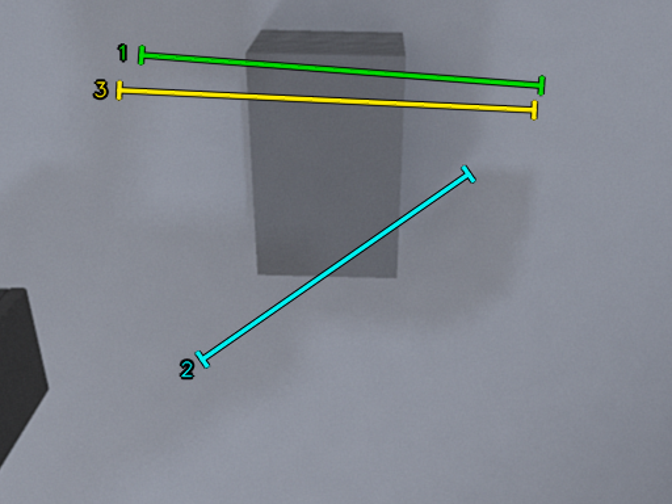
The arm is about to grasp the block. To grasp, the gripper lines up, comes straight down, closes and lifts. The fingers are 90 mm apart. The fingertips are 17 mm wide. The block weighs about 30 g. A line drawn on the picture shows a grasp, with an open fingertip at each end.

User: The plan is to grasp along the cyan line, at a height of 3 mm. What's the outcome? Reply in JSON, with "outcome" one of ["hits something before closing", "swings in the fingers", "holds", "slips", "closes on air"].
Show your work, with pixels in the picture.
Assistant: Open fingertips: [202, 359] and [468, 174]
Way in: clear.
The fingers overlap it by 17 mm from their tips.
They meet a corner or a slope.
That's too steep for friction to hold.
Answer: {"outcome": "slips"}
